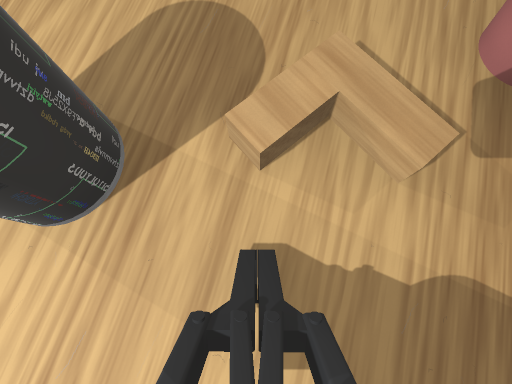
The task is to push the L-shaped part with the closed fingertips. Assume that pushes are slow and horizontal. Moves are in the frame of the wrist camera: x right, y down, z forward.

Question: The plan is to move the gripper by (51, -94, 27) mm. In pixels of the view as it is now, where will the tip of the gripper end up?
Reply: (341, 91)

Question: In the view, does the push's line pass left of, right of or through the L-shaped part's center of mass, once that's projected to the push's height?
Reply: Through it

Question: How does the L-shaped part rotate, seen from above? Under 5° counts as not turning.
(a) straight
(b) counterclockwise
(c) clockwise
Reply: a
